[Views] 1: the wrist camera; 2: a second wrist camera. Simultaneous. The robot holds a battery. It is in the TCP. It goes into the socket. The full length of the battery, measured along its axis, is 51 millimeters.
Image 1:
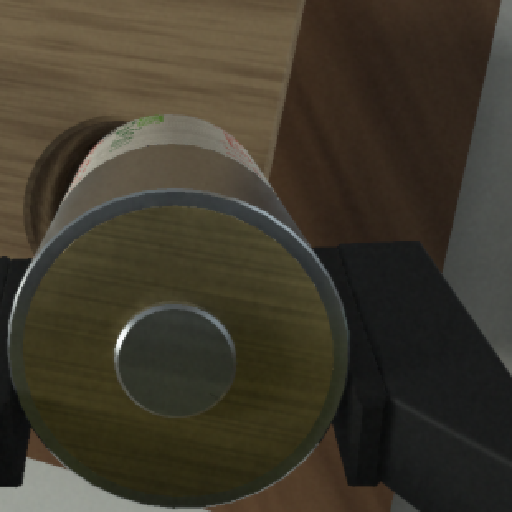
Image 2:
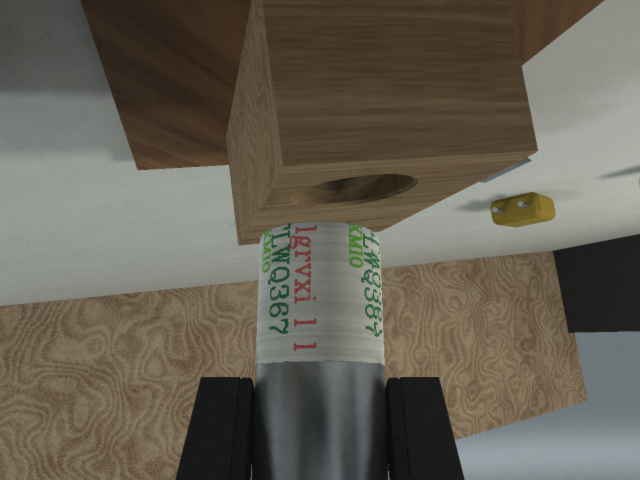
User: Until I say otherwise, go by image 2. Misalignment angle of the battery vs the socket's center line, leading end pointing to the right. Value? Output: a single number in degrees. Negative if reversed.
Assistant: 7

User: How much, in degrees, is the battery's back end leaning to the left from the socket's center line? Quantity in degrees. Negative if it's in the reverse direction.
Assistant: 7

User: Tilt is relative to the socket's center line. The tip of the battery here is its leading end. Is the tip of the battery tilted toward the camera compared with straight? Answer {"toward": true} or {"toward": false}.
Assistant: {"toward": false}
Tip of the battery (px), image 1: [167, 211]
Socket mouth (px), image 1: [115, 211]
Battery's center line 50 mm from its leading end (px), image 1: [174, 356]
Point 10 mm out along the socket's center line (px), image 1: [101, 215]
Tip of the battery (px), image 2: [320, 240]
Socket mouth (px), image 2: [353, 192]
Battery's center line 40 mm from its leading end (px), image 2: [320, 435]
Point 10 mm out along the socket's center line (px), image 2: [360, 236]
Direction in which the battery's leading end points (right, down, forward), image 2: [0.00, -0.95, 0.31]
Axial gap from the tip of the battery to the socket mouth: 9.5 mm
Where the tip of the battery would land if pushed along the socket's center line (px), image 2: [314, 197]
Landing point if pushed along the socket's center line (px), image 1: [176, 208]

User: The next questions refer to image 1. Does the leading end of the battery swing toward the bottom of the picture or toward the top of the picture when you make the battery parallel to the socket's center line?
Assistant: Down

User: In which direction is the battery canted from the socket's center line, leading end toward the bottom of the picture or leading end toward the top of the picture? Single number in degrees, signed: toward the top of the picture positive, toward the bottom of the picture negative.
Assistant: 10

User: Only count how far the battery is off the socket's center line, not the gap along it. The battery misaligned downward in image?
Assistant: No

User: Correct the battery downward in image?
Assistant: Yes
